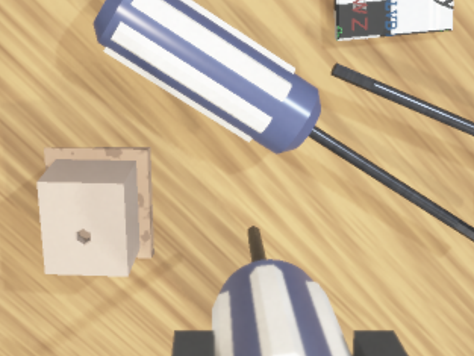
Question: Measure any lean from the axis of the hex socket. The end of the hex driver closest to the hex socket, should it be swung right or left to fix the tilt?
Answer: It should be swung right.
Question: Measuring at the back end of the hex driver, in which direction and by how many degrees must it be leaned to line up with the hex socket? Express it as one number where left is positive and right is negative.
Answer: +2°
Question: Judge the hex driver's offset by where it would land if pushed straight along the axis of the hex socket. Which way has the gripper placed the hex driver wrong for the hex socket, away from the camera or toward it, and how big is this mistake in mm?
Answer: Toward the camera, 15.9 mm.
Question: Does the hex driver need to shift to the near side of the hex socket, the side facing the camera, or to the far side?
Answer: far
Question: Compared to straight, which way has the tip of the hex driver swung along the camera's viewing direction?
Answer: Away from the camera
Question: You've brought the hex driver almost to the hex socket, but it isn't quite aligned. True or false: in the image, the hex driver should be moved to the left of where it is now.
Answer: True
